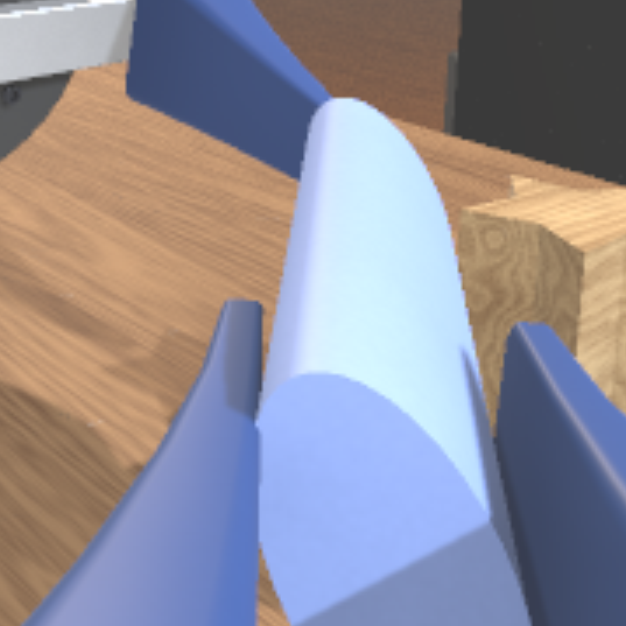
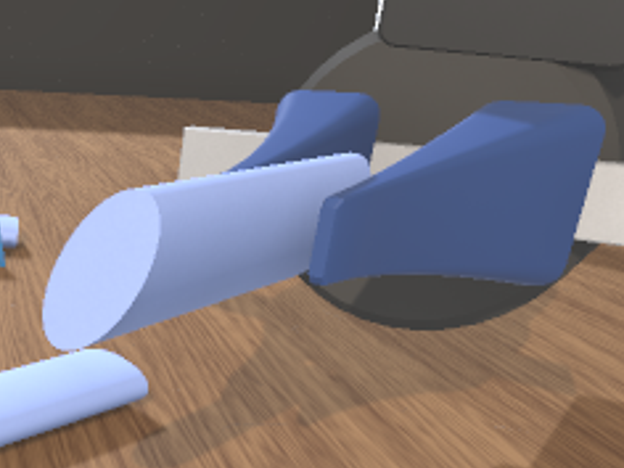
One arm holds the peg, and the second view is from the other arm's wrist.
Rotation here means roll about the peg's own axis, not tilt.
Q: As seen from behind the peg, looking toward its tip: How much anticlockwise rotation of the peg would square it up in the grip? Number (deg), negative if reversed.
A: -29
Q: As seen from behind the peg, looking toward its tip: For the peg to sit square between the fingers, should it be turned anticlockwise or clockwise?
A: clockwise
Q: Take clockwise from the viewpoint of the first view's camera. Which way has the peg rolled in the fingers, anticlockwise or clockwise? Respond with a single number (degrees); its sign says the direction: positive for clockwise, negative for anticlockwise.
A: -29
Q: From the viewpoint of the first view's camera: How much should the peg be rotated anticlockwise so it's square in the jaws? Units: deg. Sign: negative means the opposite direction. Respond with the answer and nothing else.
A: -29
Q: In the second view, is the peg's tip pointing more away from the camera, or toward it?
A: toward
